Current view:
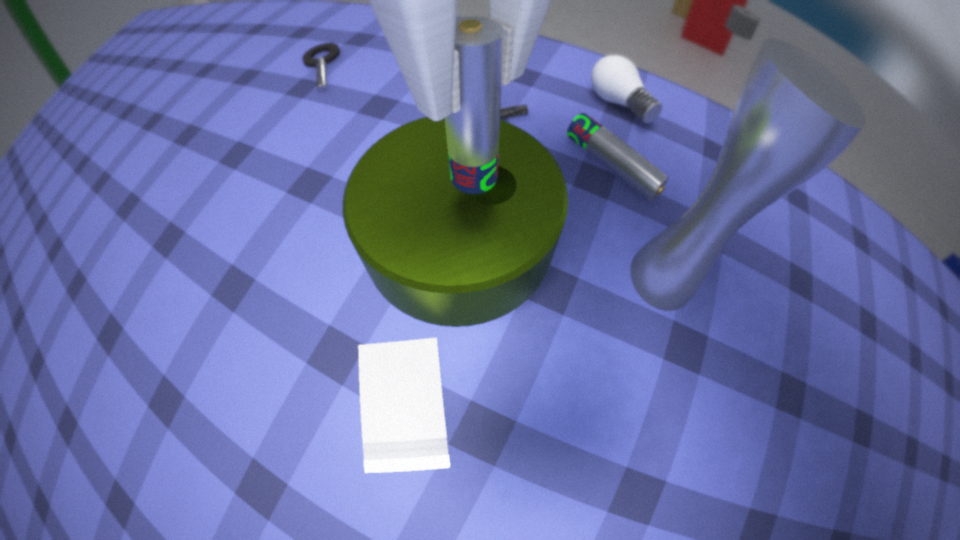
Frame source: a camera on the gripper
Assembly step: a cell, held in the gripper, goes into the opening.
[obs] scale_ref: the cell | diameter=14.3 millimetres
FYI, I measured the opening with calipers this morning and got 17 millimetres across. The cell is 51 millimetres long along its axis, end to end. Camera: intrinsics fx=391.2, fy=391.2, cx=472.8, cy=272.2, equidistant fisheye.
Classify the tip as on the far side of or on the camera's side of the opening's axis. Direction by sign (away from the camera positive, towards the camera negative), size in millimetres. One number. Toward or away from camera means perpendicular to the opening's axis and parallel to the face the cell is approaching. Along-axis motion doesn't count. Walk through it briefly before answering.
Tip at [473, 176], opening at [490, 183]
Gap along the axis ≈ 7.3 mm
Pushed straight in, it lands at [473, 191]
Its miss has a component of 7.7 px towards the camera
Scale that way ≈ 2.4 px/mm
Offset = 7.7 / 2.4 = 3.2 mm
So: -3.2
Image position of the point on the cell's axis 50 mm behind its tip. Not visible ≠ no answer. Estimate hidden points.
[470, 28]
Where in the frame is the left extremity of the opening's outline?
[464, 183]
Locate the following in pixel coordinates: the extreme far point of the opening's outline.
[490, 164]
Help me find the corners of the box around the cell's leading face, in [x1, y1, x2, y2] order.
[450, 159, 497, 194]
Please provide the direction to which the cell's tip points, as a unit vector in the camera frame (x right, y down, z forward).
[0.02, 0.45, 0.89]
